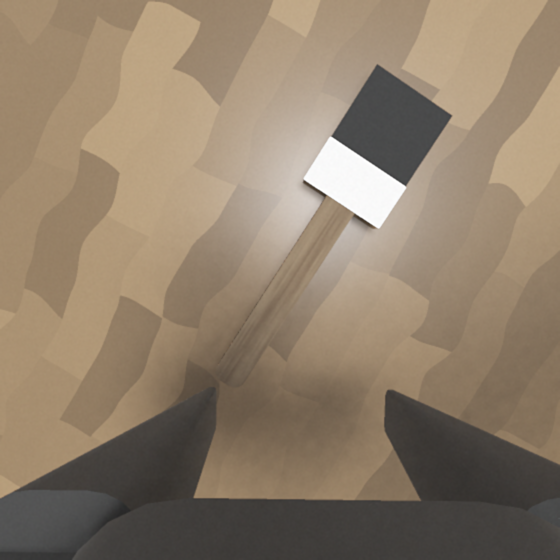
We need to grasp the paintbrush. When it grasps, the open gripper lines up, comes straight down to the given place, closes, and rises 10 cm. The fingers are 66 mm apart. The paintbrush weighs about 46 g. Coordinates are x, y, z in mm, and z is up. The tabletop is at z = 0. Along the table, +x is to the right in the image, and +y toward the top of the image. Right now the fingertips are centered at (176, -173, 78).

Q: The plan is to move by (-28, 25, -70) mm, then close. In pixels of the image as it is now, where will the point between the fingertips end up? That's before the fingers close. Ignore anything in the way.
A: (245, 313)

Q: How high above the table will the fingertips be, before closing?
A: 7 mm

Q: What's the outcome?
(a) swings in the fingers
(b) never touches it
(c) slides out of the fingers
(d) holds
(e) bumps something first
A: d

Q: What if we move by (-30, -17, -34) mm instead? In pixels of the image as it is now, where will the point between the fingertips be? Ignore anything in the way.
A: (235, 412)

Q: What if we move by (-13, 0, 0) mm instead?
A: (267, 409)

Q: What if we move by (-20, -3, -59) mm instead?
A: (257, 367)

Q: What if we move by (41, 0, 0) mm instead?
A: (404, 408)

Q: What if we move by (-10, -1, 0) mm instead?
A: (275, 412)

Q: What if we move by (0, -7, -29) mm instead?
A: (297, 396)

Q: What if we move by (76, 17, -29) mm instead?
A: (461, 347)

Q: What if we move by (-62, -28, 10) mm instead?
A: (137, 493)
